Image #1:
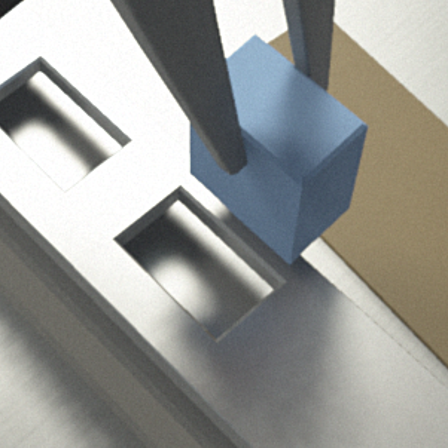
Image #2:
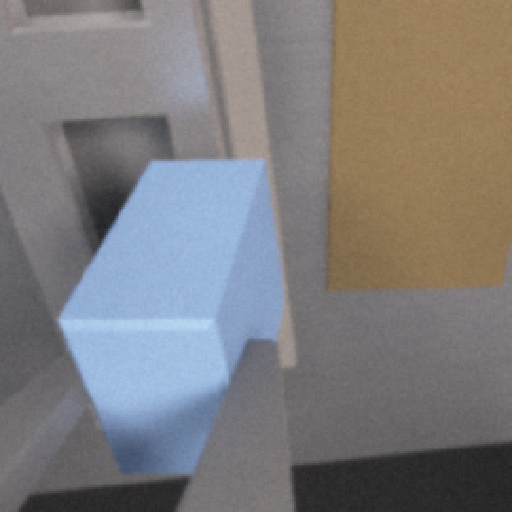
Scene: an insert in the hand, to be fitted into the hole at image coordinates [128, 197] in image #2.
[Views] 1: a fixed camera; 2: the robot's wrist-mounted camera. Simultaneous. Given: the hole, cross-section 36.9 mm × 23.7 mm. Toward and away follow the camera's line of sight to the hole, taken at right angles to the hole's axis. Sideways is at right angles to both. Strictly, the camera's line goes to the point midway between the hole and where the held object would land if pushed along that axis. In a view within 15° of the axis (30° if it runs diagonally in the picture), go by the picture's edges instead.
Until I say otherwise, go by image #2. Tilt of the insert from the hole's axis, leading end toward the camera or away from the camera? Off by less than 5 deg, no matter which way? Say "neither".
neither
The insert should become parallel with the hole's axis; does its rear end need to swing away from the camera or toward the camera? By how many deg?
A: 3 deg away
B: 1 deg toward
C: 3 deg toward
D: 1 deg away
C
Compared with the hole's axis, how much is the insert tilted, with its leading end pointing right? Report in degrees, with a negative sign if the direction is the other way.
7
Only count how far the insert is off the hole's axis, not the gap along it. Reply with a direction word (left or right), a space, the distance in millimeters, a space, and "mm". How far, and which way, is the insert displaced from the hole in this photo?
right 20.9 mm
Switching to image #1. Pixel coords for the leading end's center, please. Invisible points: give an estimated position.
[268, 192]
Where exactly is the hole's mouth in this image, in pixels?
[198, 260]
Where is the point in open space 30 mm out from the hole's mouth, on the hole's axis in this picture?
[210, 202]
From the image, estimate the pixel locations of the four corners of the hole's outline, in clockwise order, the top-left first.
[116, 239], [180, 188], [281, 281], [217, 337]
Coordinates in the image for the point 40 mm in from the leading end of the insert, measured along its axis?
[276, 119]
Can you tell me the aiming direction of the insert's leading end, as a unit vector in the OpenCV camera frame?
[0.08, 0.54, 0.84]
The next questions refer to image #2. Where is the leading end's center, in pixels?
[223, 231]
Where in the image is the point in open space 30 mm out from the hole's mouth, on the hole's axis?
[97, 283]
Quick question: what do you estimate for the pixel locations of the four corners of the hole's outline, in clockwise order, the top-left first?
[47, 125], [165, 118], [196, 258], [94, 266]
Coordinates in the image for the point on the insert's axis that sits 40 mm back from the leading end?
[173, 374]
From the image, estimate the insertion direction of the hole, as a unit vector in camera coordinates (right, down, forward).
[-0.12, -0.57, 0.81]
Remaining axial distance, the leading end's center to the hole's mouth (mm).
13.2 mm
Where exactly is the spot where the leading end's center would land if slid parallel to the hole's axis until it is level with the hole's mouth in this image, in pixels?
[227, 197]
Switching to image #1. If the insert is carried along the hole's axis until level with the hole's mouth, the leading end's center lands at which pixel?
[261, 217]
